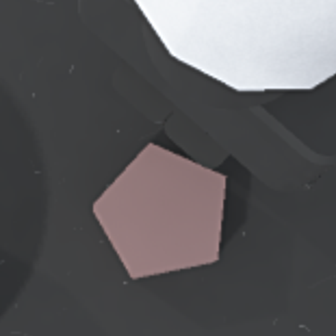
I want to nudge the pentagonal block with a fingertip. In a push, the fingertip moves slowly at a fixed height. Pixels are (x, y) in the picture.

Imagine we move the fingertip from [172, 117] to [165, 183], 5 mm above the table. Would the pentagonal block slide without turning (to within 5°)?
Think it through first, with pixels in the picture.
In the picture, it goes mostly down.
The center of mass is at [162, 214].
The push's line passes through the center of mass.
Pushing down, through the center of mass, slides it with almost no turn.
Answer: Yes
